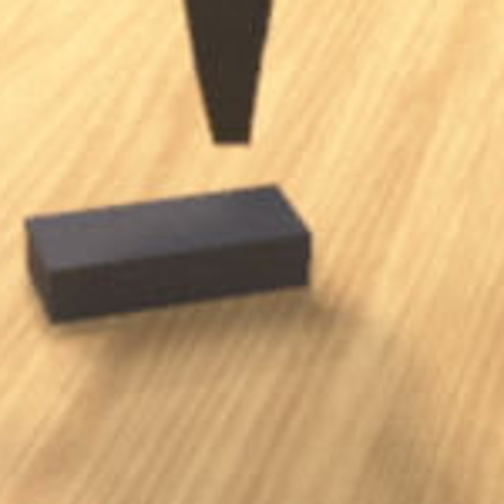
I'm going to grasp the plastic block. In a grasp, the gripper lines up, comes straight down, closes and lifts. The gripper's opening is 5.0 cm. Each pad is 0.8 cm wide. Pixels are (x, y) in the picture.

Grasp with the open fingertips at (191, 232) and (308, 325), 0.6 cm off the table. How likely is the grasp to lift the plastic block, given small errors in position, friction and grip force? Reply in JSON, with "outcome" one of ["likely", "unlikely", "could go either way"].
{"outcome": "unlikely"}
